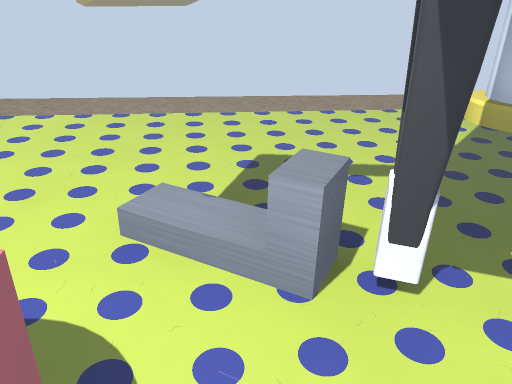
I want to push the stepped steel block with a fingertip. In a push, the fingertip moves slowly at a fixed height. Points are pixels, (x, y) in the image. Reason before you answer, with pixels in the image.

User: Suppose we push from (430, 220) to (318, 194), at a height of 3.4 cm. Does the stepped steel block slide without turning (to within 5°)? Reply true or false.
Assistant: Center of mass: (249, 224)
The line of the push goes through the center of mass.
That leaves almost no lever to turn it.
Answer: true
